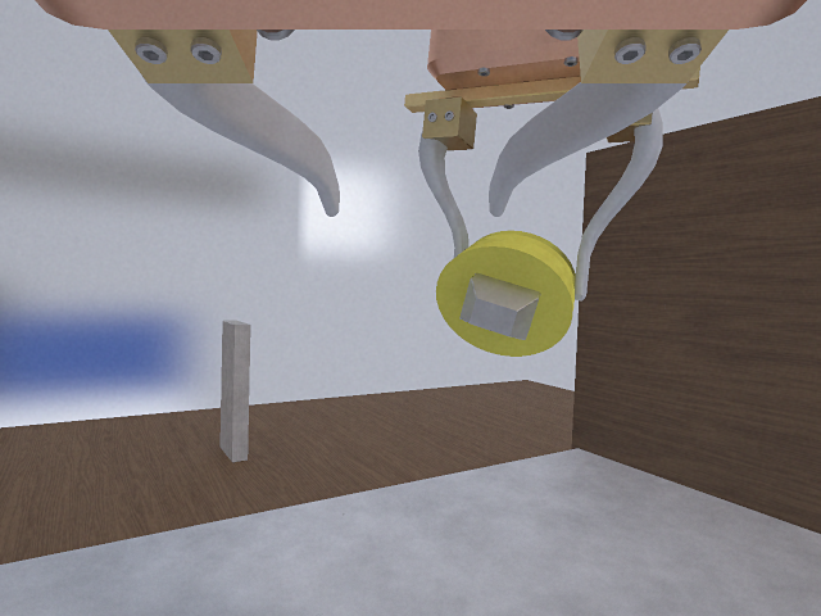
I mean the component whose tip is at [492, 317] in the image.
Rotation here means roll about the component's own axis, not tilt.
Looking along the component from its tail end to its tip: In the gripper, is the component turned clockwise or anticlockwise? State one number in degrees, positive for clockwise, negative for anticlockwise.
-16
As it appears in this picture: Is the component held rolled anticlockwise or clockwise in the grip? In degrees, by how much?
clockwise, 16 degrees
